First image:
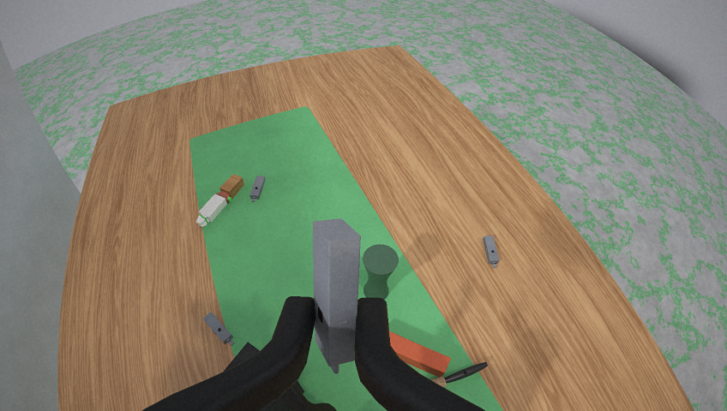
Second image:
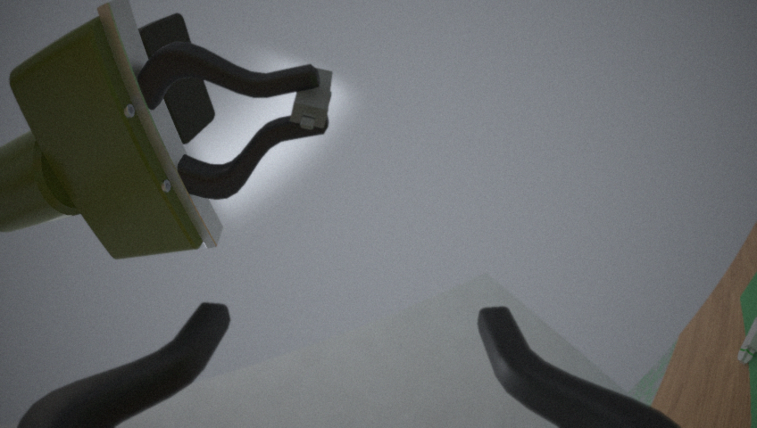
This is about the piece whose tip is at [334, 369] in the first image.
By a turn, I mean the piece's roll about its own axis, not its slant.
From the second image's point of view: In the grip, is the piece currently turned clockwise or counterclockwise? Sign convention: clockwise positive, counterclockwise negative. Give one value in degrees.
25
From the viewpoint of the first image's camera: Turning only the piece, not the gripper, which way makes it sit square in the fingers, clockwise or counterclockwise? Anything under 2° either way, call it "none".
clockwise
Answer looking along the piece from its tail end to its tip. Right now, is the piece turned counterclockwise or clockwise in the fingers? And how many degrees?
counterclockwise, 25°
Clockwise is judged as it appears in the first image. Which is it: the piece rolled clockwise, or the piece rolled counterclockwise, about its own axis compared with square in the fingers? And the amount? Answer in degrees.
counterclockwise, 25°
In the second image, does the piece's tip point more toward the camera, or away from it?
toward
